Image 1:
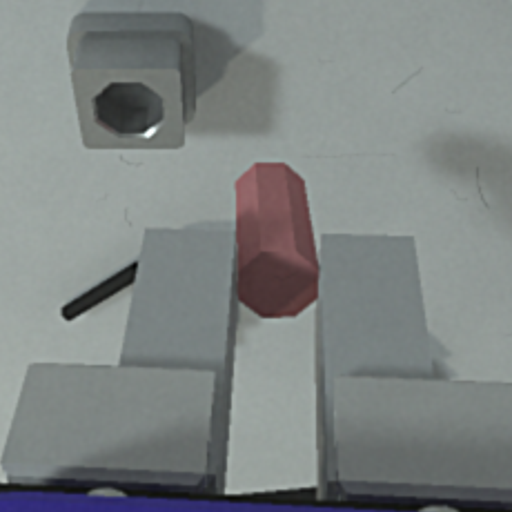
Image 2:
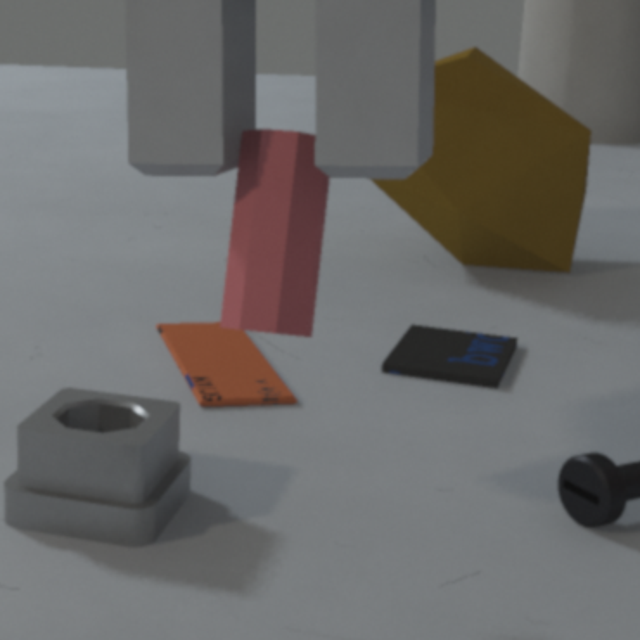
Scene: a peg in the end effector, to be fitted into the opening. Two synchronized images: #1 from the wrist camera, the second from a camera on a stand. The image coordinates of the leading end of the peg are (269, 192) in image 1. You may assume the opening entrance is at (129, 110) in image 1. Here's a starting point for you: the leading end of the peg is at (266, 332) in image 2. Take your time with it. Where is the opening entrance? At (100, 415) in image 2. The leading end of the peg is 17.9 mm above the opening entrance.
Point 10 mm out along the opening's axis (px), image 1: (125, 146)
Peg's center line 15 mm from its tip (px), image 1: (273, 237)
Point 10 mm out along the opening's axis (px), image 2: (101, 354)
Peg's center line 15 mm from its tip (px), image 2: (277, 228)
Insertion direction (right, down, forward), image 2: [-0.03, 0.96, 0.27]
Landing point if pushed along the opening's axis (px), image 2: (260, 448)
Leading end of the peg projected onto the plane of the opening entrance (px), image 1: (266, 126)
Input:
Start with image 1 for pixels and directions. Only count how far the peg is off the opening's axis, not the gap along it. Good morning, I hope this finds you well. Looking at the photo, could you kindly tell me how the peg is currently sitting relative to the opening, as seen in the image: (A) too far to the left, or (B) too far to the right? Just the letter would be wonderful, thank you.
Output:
B
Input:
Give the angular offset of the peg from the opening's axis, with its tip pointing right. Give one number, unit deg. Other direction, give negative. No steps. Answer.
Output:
1
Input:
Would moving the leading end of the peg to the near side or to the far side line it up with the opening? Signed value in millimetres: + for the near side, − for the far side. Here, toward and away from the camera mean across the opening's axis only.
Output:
3.0
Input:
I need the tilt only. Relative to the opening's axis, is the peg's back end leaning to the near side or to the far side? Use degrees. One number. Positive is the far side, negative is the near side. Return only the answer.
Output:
-17
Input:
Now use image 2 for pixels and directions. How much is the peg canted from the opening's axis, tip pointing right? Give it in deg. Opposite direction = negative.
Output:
-5
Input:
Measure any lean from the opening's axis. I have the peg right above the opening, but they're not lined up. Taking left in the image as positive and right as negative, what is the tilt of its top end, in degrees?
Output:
-5°
